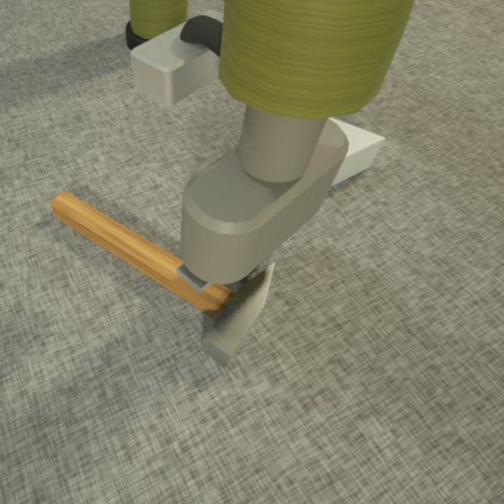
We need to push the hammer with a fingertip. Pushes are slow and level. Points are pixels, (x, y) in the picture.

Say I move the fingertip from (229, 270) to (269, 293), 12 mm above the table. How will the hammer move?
It slides, and turns clockwise by about 30° (seen from above).
